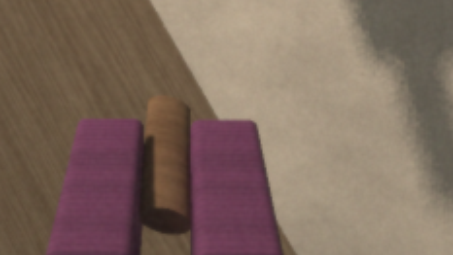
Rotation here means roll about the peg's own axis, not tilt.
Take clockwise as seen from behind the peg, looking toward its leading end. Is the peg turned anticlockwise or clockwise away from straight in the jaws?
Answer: clockwise

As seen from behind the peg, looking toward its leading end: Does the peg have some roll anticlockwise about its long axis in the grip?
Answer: no

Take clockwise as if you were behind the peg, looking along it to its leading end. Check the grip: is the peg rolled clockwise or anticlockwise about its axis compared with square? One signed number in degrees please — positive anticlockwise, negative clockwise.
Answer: -17
